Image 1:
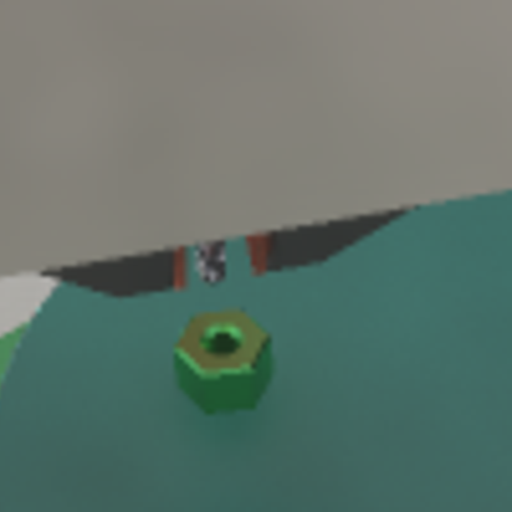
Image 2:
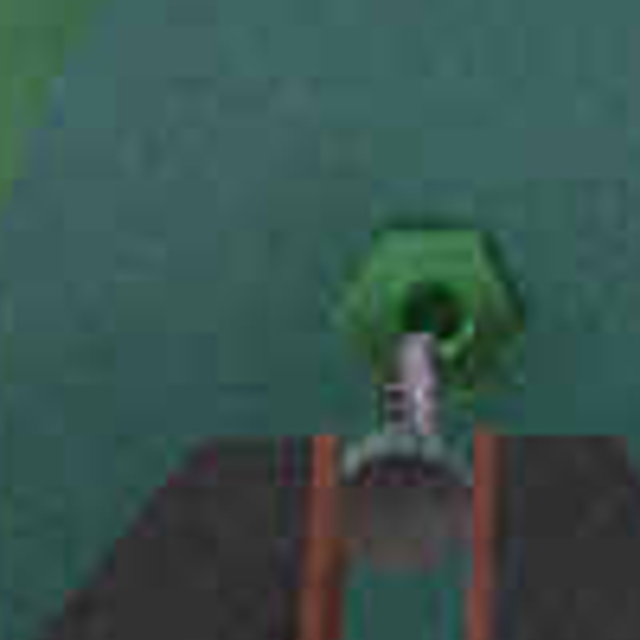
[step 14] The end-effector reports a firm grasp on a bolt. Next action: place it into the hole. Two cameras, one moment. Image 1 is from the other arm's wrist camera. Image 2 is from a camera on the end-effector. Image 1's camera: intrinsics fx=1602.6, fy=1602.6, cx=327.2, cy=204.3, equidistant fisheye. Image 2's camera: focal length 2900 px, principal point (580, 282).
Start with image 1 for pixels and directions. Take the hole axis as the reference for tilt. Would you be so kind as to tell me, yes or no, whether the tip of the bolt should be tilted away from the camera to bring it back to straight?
No
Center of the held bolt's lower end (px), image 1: (212, 273)
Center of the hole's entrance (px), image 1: (222, 339)
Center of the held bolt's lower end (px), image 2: (418, 357)
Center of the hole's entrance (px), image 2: (432, 317)
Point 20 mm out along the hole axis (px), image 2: (424, 379)
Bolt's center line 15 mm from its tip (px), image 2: (404, 491)
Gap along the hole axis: 11.1 mm
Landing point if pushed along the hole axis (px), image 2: (423, 324)
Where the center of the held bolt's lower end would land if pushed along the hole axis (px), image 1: (217, 343)
